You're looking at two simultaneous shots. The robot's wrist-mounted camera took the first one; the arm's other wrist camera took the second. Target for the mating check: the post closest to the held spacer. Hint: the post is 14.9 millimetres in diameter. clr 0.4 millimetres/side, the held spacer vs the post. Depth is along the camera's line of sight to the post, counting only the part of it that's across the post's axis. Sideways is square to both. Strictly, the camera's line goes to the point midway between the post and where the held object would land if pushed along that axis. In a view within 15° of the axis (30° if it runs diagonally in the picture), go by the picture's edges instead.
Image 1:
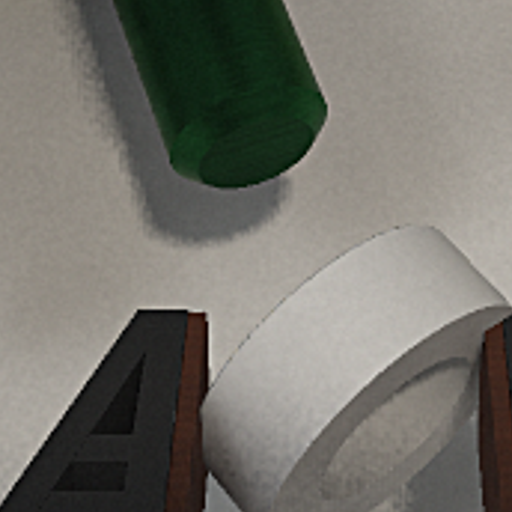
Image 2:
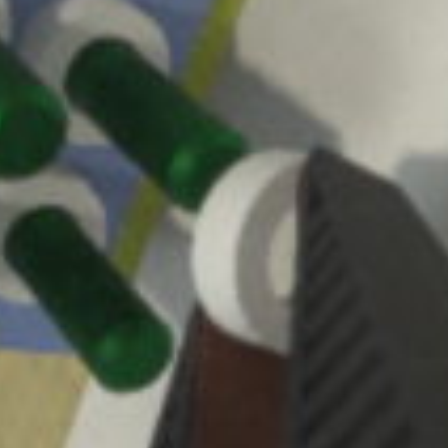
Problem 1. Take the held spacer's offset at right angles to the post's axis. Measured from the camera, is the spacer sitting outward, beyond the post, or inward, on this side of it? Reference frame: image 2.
Inward
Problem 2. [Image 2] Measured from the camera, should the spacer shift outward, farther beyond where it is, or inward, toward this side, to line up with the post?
Outward
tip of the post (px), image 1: (256, 153)
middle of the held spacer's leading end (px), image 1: (321, 343)
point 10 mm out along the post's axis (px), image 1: (293, 248)
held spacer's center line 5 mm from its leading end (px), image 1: (360, 388)
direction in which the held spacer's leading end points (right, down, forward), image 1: [-0.64, -0.61, 0.47]
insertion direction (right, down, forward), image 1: [-0.35, -0.75, 0.56]
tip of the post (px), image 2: (217, 177)
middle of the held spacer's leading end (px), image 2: (271, 246)
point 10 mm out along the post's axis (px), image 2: (251, 207)
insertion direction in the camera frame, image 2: [-0.56, -0.30, 0.77]
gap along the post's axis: 20.4 mm
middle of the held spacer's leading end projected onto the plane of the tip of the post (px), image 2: (199, 181)
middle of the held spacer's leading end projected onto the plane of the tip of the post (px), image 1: (243, 140)
